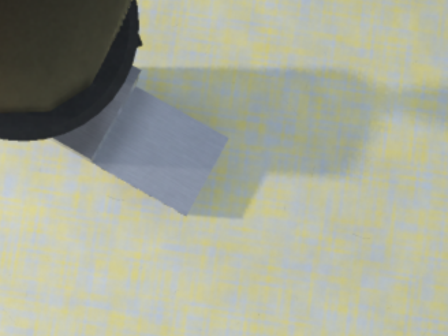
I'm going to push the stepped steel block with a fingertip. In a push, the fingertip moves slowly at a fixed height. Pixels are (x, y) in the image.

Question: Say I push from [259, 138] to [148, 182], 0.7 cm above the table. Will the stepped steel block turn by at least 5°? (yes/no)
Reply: yes
